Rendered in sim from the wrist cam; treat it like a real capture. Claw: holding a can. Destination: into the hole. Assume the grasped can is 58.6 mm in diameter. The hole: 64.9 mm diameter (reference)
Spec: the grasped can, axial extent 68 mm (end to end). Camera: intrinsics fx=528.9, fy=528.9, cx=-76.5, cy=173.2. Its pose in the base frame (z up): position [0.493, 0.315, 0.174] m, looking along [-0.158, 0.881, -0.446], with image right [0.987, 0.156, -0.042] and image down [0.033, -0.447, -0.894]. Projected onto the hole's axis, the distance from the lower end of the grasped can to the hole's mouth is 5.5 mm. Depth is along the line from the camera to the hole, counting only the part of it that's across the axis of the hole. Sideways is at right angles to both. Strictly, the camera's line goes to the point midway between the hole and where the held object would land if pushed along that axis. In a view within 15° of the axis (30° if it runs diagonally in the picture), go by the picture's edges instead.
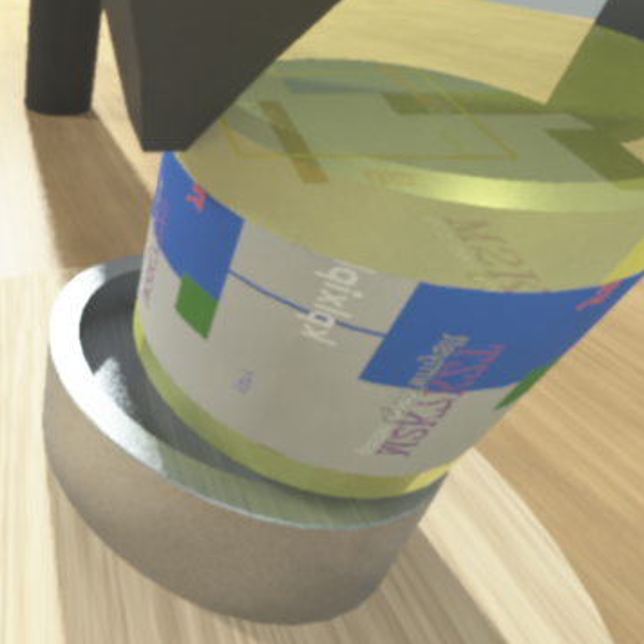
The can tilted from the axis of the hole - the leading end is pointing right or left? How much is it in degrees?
Left, 2 degrees
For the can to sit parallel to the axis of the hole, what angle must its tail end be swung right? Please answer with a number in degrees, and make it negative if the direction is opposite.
-2
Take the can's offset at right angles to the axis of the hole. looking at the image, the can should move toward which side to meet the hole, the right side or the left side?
the left side
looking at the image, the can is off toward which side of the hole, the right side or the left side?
the right side
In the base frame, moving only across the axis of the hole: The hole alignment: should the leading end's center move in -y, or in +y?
+y
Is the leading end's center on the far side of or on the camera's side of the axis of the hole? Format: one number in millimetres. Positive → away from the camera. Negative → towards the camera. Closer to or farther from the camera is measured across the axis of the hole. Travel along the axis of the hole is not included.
-1
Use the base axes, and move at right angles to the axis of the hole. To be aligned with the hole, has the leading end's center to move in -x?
Yes
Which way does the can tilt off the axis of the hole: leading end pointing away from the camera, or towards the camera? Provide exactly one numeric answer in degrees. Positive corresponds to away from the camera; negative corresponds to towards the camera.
+11
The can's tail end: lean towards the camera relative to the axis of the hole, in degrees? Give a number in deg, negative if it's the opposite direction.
+11
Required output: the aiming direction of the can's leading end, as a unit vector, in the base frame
[0.06, 0.19, -0.98]
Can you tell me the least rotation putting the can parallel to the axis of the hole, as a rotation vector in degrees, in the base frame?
[-11, 3, 0]
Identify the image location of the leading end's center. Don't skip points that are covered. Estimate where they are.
(278, 353)
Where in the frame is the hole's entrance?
(222, 350)
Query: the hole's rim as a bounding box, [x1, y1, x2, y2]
[77, 266, 403, 487]
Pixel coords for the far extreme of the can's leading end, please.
(301, 271)
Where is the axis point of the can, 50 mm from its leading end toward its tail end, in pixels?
(364, 167)
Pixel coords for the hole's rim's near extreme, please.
(184, 454)
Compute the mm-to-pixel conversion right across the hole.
5.1
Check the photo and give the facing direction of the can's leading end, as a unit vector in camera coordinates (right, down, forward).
[0.13, 0.79, 0.59]
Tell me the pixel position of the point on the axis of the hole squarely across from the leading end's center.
(227, 332)
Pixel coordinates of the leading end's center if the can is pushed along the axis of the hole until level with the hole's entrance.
(271, 372)
